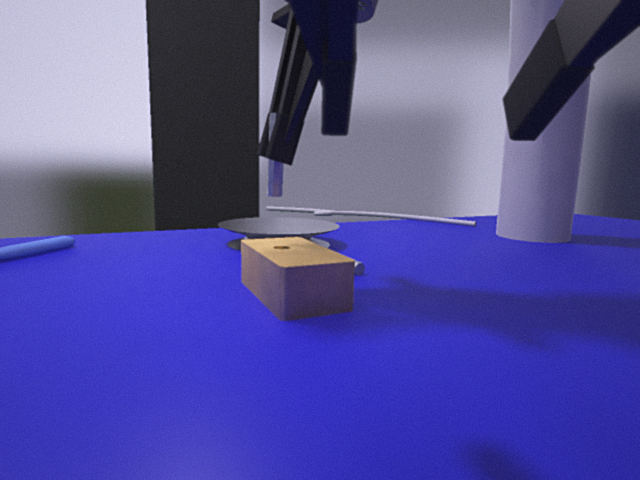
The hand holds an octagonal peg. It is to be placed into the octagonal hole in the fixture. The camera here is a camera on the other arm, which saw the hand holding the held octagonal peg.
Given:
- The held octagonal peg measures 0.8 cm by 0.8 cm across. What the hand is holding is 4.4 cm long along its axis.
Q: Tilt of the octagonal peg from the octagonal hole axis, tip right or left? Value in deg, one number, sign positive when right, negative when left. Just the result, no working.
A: -2

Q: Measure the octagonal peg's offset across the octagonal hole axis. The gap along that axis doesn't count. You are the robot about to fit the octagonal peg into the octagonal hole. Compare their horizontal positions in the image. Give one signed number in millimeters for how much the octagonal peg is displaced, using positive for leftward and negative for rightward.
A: +4.3 mm

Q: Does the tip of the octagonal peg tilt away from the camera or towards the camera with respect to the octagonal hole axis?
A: Away

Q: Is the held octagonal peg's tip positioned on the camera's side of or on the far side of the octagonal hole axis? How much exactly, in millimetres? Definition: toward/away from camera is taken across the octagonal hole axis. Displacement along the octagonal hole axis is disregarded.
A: Can't tell exactly from this view: probably between 2.0 mm to the far side and 14.0 mm to the far side. I'd look again from closer, or from another side.
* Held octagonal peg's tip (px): [274, 195]
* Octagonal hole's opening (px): [282, 247]
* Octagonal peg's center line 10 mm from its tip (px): [275, 177]
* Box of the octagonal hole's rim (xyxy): [273, 245, 290, 249]
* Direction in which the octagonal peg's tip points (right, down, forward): [-0.07, 0.96, 0.28]
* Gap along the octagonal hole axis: 26.8 mm
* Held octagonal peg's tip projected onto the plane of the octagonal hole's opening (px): [274, 243]
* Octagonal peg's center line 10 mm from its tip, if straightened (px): [274, 177]
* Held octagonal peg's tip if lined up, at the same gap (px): [282, 197]
